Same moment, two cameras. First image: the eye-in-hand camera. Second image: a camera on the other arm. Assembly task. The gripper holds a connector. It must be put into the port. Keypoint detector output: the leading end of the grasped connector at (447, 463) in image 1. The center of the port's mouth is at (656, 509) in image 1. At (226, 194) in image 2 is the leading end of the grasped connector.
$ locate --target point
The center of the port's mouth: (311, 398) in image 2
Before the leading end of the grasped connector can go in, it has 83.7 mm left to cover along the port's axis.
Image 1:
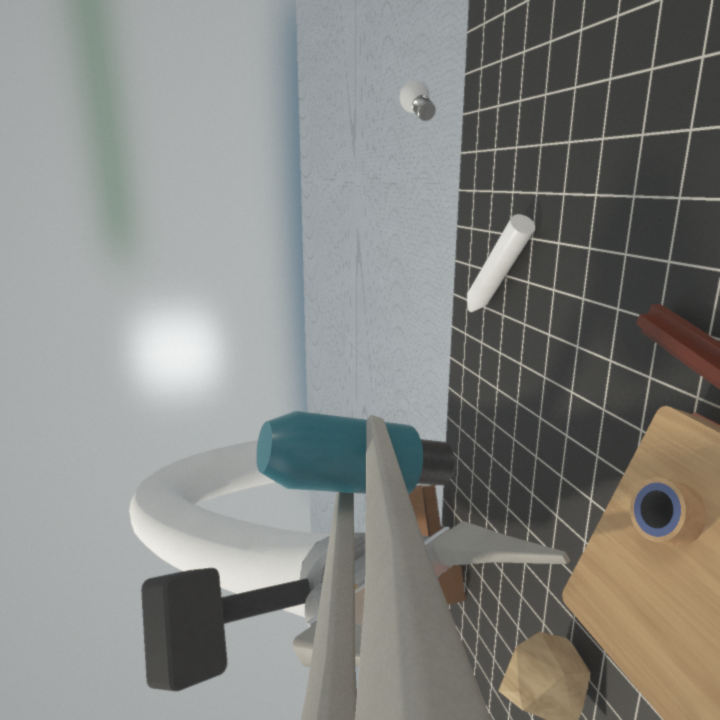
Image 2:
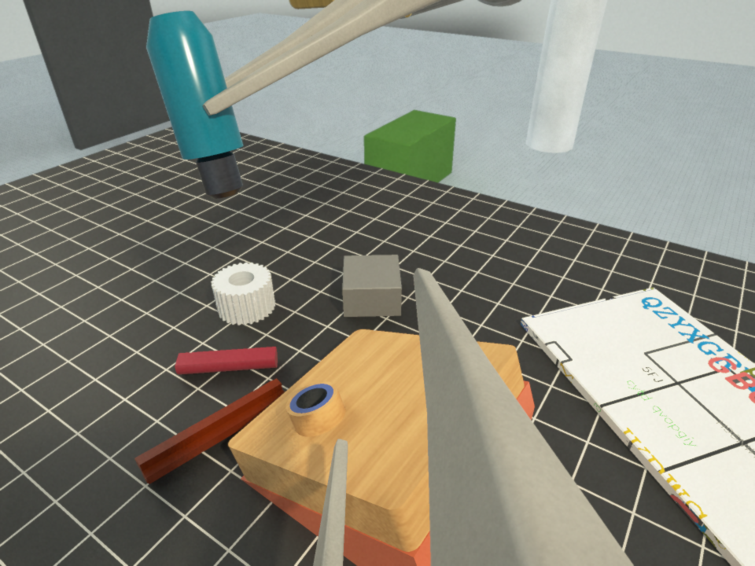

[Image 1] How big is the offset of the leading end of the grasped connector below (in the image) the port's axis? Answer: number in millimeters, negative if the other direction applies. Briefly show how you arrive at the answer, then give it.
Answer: Leading end at (447, 463), port at (656, 509)
Gap along the axis ≈ 83.7 mm
Pushed straight in, it lands at (655, 510)
Its miss has a component of 1.8 px down in the image
Scale that way ≈ 3.01 px/mm
Offset = 1.8 / 3.01 = 0.6 mm
Final answer: 0.6

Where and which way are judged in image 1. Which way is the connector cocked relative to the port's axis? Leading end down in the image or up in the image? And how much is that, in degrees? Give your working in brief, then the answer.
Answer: Leading end at (447, 463)
50 mm back along its center line: (277, 448)
If it were straight, that would be at (279, 426)
The difference has a component of 21.8 px down in the image
At about 4.08 px/mm, that's 21.8 / 4.08 = 5.3 mm
Its rear end leans asin(5.3 / 50) = 6° that way, so its leading end points up in the image
Final answer: 6 degrees up

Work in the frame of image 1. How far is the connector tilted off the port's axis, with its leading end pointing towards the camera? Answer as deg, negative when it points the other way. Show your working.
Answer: Leading end at (447, 463)
50 mm back along its center line: (277, 448)
If it were straight, that would be at (279, 426)
The difference has a component of 2.0 px towards the camera
At about 1.09 px/mm, that's 2.0 / 1.09 = 1.8 mm
Its rear end leans asin(1.8 / 50) = 2° that way, so its leading end points away from the camera
Final answer: -2
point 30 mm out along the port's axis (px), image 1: (590, 494)
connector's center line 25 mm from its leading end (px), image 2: (202, 116)
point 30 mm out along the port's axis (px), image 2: (283, 332)
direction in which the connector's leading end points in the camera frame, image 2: [0.18, 0.91, 0.37]
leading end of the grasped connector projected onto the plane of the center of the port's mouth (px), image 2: (312, 398)
